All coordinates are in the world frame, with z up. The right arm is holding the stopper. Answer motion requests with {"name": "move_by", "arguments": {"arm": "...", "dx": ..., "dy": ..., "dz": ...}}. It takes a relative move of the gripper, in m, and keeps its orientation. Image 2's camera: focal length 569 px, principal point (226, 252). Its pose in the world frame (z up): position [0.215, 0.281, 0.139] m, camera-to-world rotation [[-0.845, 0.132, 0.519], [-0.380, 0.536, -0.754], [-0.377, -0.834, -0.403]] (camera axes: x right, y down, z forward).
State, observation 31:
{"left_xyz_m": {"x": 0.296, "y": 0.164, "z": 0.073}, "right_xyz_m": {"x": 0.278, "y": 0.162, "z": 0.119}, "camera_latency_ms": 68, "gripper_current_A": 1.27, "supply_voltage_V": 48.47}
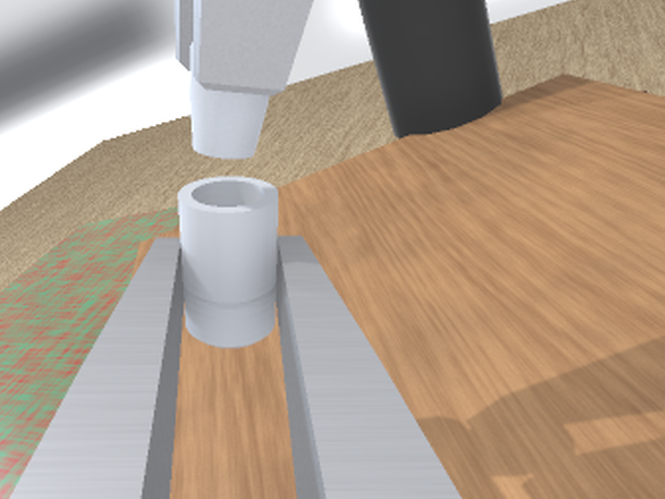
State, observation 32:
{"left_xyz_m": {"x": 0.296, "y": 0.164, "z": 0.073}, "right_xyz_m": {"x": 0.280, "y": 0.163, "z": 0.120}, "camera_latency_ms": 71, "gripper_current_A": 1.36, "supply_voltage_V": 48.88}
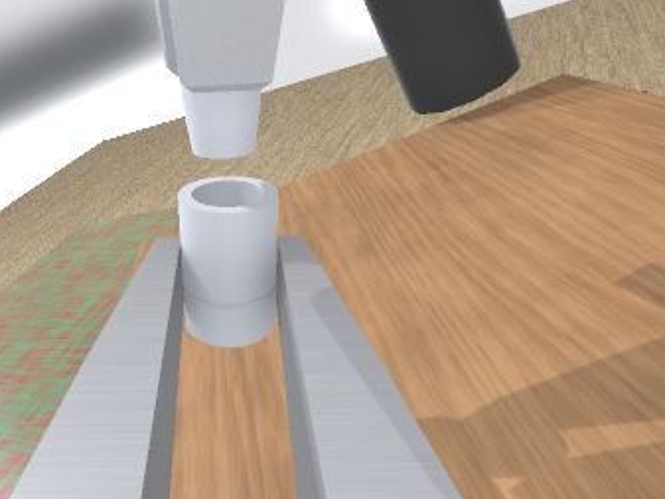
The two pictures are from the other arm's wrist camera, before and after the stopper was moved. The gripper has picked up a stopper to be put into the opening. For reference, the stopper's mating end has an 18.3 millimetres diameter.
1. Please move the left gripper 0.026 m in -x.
{"name": "move_by", "arguments": {"arm": "left", "dx": -0.026, "dy": 0.000, "dz": 0.000}}
